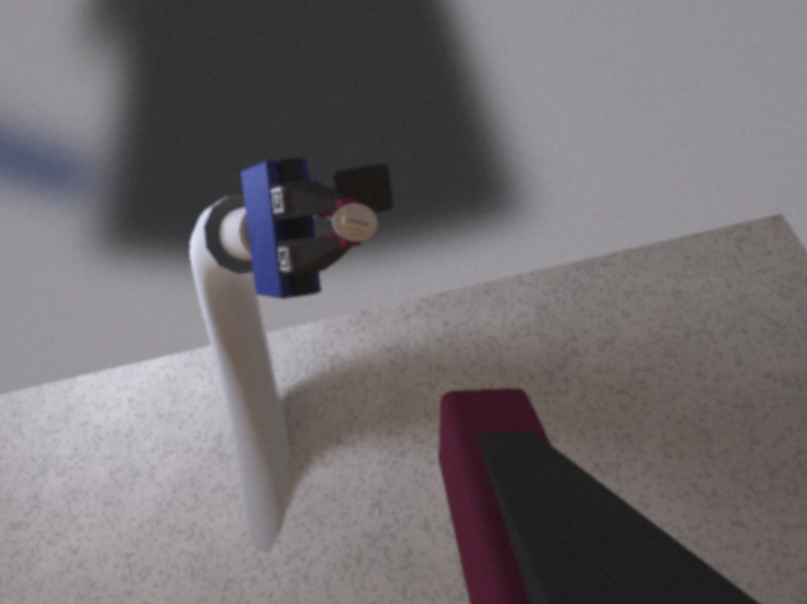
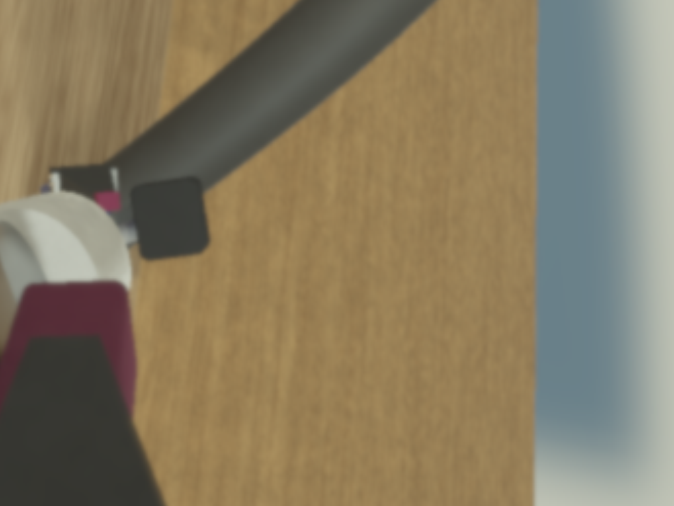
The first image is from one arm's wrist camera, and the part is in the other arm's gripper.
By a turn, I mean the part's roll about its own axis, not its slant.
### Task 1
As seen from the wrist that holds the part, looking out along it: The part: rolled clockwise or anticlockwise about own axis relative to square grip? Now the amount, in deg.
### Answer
anticlockwise, 18°

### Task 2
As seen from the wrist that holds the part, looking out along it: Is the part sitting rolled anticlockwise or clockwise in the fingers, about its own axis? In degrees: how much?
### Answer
anticlockwise, 18°

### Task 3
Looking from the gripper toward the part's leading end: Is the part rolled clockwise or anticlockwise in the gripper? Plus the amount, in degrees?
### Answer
anticlockwise, 18°

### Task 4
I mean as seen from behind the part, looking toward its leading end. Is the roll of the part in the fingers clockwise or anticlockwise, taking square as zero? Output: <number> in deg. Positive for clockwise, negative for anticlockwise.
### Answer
-18
